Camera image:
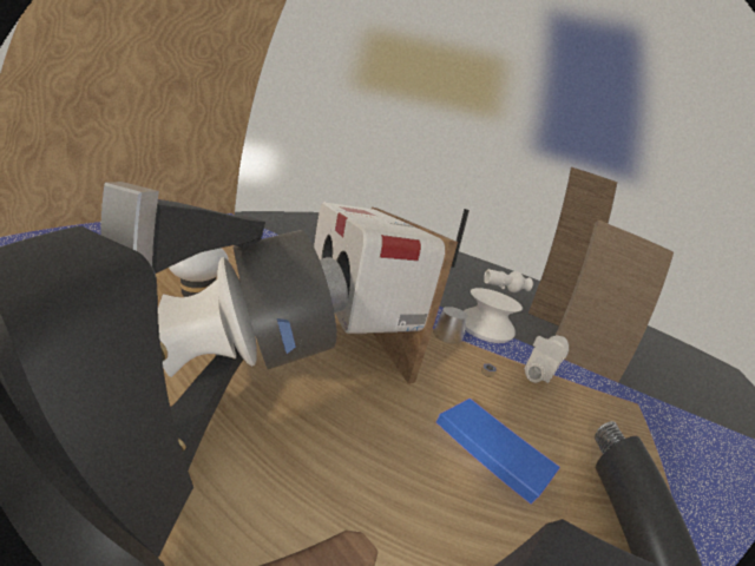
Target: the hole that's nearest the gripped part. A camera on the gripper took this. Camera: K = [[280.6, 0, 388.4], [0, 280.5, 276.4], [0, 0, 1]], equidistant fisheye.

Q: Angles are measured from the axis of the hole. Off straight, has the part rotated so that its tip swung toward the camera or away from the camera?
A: Away from the camera
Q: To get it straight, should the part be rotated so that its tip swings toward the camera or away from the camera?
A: Toward the camera
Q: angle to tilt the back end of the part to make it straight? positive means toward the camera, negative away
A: -3°
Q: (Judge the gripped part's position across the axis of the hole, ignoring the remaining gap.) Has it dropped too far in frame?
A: Yes
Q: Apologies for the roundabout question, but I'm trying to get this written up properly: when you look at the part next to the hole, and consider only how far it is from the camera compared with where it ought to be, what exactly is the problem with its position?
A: It's too close to the camera
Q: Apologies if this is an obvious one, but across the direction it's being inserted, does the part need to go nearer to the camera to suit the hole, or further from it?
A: further
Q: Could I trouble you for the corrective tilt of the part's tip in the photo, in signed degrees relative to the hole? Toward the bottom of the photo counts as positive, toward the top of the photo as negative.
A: +17°
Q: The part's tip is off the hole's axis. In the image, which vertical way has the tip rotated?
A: Up
